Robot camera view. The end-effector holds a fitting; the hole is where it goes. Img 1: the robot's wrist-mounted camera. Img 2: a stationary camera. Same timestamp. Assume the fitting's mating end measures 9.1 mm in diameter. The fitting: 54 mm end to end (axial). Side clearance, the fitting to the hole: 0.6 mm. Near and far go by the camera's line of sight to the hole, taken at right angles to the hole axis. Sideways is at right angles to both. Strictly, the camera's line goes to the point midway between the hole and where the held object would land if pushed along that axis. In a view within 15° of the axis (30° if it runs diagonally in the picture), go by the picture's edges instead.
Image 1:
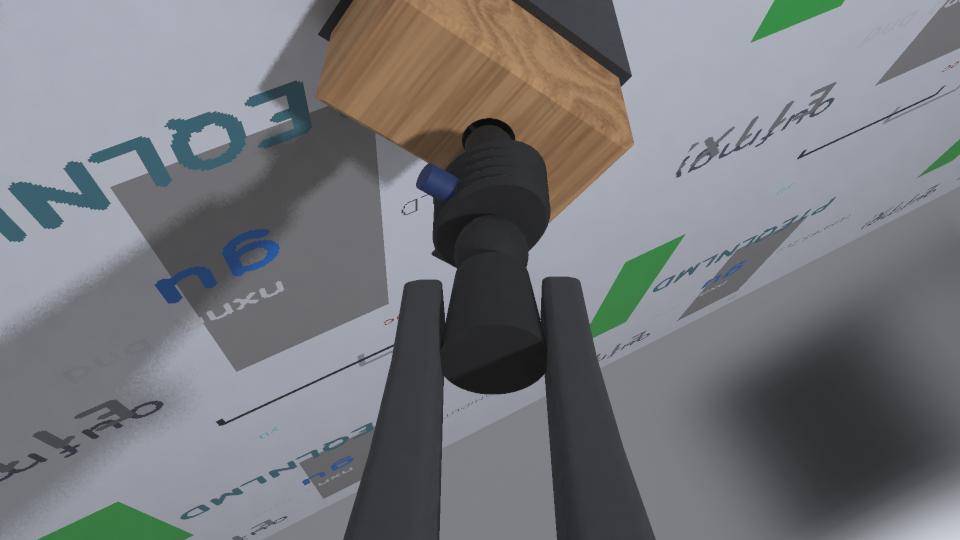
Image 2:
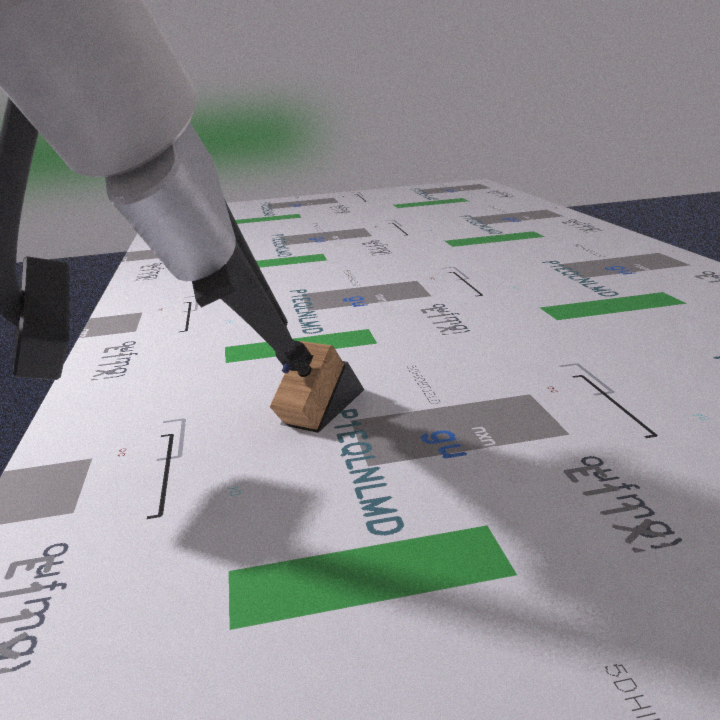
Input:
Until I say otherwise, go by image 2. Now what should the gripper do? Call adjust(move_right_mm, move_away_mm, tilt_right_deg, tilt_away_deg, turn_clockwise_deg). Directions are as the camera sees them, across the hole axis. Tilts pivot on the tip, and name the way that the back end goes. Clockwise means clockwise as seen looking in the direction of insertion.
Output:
adjust(0.0, 0.0, 0, 0, 0)
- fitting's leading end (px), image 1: (488, 141)
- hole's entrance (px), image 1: (488, 140)
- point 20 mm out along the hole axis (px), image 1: (490, 208)
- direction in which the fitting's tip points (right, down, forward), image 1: [-0.01, -0.71, 0.70]
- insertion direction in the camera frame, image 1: [-0.01, -0.71, 0.70]
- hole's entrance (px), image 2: (304, 370)
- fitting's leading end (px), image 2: (304, 370)
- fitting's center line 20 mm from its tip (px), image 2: (293, 355)
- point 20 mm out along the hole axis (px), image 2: (293, 355)
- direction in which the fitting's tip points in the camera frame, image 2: [0.31, 0.53, 0.79]
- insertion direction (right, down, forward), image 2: [0.31, 0.53, 0.79]
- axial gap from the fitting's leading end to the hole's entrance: 0.2 mm
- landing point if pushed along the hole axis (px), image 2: (304, 370)
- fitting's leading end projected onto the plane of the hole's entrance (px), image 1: (488, 140)
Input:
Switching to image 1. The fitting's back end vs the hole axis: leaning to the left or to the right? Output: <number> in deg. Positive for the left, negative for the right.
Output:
0
